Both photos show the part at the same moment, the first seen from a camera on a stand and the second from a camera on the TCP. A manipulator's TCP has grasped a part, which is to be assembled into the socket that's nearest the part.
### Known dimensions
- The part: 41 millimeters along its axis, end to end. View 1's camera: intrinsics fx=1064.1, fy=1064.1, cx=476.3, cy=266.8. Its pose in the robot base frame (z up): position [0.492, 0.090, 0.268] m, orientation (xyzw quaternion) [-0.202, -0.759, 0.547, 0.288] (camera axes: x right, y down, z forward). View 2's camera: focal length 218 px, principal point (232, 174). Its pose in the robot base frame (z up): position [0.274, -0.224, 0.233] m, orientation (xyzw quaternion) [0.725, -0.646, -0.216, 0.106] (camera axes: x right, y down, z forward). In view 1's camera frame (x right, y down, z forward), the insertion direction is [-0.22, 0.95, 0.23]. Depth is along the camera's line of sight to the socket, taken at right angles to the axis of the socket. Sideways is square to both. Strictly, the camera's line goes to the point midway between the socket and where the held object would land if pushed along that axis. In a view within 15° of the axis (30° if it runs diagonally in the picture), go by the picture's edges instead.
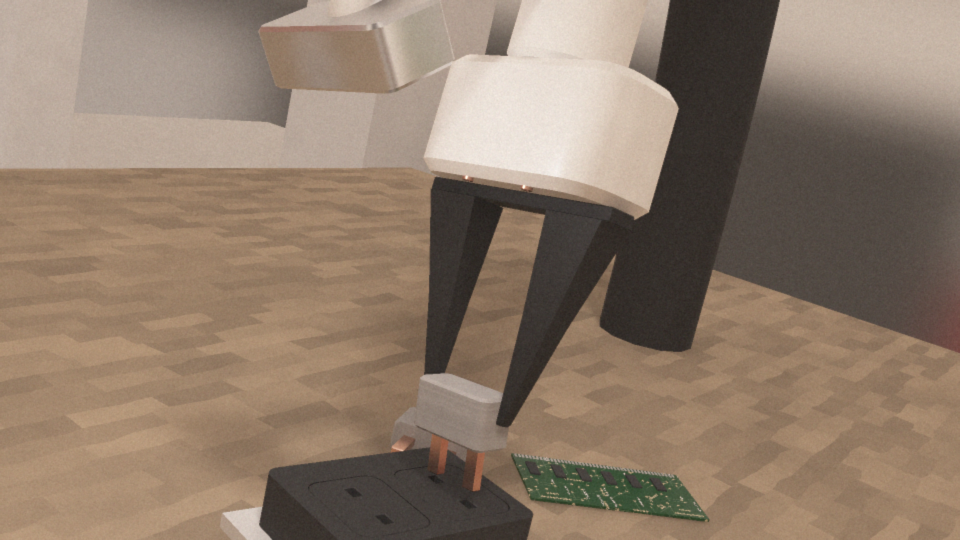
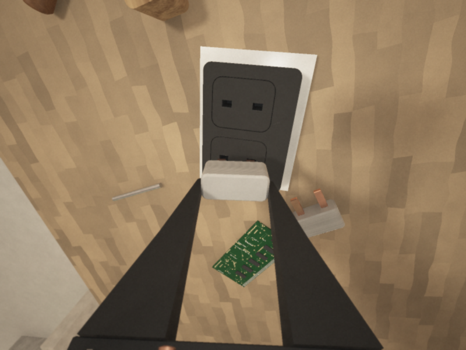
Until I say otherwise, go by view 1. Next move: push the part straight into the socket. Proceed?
No. Swing the part's back end 5° to the right and 7° toward the viewer, pivoting on its leading end. Roll it 2° clockwise, as seen from its back end. Shift the part 1 mm away from the viewer. Then slide it straight in.
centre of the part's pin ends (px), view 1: (452, 480)
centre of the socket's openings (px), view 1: (451, 490)
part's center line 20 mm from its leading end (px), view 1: (459, 434)
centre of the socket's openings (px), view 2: (237, 160)
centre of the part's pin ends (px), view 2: (235, 161)
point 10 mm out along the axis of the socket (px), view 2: (235, 165)
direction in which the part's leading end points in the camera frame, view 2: [0.03, -0.47, 0.88]
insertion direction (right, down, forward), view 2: [0.18, -0.43, 0.88]
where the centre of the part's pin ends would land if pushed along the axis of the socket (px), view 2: (236, 159)
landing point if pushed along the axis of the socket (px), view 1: (450, 491)
